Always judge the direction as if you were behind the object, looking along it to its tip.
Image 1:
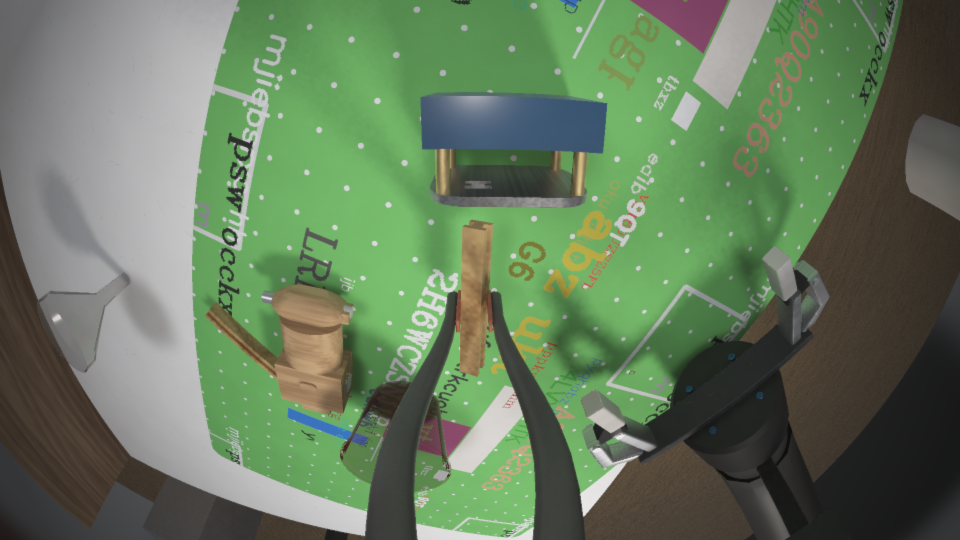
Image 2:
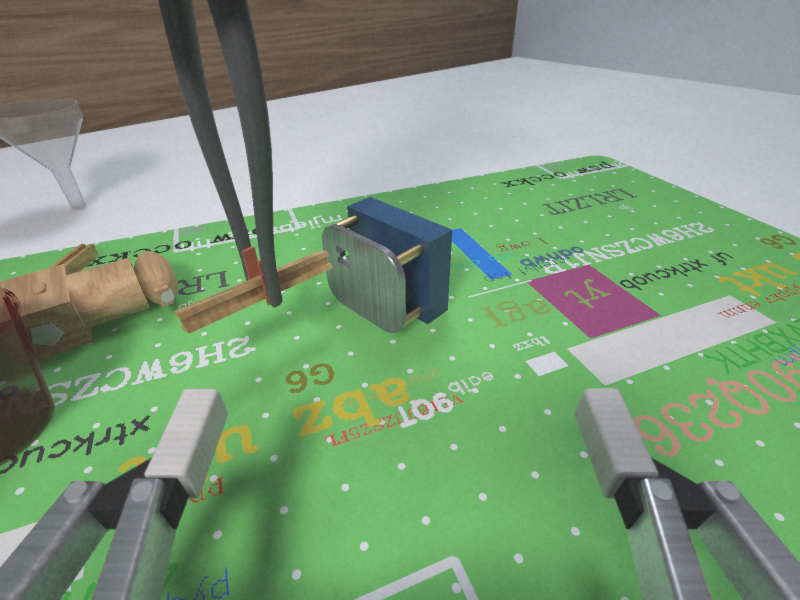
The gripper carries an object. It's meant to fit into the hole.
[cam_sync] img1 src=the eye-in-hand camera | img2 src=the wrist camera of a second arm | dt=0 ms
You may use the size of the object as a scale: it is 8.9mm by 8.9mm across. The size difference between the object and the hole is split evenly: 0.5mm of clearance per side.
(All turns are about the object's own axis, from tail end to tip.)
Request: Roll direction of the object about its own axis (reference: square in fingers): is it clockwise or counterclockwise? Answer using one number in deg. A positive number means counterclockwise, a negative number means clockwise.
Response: 22
